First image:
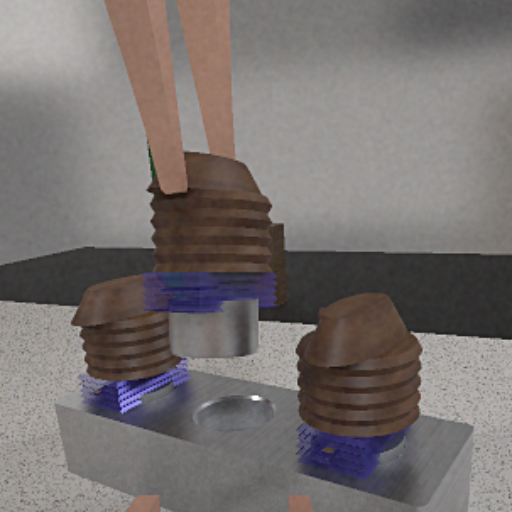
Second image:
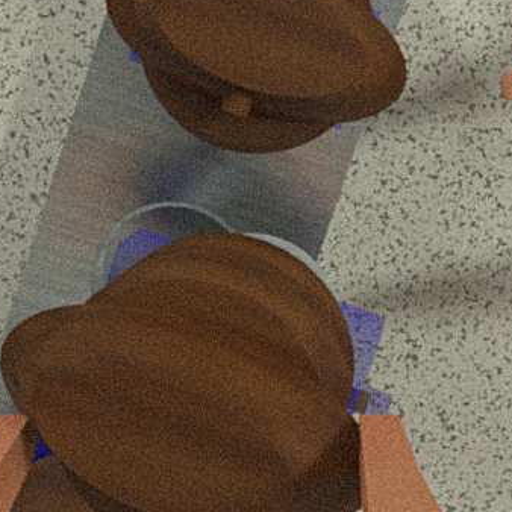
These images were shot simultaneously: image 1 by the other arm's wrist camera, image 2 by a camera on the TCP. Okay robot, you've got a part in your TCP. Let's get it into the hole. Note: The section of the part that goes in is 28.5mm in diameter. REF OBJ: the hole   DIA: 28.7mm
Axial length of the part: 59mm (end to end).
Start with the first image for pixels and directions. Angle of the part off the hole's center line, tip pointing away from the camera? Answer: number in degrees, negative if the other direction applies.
-10

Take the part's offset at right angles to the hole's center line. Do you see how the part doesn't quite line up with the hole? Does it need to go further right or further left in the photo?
It needs to go further right.

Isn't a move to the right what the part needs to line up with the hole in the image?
Yes

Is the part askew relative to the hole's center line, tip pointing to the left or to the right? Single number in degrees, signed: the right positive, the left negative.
-4

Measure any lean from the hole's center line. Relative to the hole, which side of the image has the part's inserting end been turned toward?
Left

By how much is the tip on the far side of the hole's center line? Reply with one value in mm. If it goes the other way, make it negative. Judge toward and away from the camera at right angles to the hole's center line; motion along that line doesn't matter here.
-14.4
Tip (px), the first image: (214, 351)
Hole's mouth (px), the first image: (234, 412)
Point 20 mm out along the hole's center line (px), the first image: (230, 360)
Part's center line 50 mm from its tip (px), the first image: (211, 191)
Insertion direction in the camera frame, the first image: [0.05, 0.94, 0.34]
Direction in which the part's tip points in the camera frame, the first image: [0.00, 0.99, 0.16]
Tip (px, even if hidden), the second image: (254, 316)
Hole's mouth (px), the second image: (171, 281)
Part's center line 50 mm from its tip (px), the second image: (181, 422)
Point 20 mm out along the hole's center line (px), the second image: (165, 308)
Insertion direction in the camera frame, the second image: [-0.08, -0.11, 0.99]
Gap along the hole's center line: 28.6 mm
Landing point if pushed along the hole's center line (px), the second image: (251, 277)
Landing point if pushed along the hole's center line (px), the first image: (222, 431)
